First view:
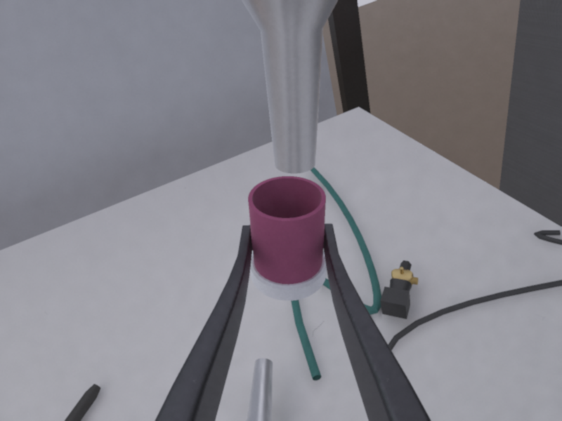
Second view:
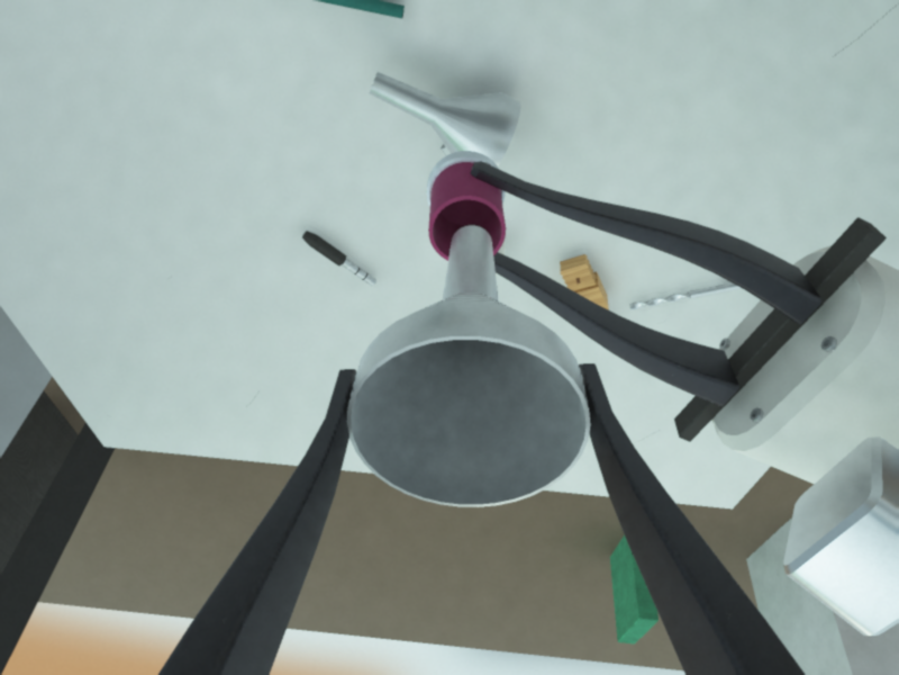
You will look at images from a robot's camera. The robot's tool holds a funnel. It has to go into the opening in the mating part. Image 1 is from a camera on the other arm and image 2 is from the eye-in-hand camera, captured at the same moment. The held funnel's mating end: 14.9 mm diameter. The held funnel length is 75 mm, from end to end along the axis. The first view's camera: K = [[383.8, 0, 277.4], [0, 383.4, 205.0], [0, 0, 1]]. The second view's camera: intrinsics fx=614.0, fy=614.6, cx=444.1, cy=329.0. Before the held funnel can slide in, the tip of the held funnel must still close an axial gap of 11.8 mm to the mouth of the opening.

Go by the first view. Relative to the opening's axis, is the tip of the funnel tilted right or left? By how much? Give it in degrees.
Right, 1°
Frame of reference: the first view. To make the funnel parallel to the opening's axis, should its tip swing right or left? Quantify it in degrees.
Left, 1°
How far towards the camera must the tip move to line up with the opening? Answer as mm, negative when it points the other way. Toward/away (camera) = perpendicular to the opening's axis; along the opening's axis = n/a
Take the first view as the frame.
0
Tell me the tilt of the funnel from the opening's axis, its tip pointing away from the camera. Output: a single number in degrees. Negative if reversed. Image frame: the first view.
-2
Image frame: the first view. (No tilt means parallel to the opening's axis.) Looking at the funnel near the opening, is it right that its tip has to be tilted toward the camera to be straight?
No
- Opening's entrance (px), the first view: (286, 196)
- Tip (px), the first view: (295, 163)
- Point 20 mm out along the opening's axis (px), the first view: (285, 137)
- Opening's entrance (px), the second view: (467, 231)
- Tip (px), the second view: (471, 243)
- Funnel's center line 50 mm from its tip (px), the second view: (469, 351)
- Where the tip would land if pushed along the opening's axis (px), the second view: (470, 225)
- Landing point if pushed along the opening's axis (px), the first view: (295, 196)
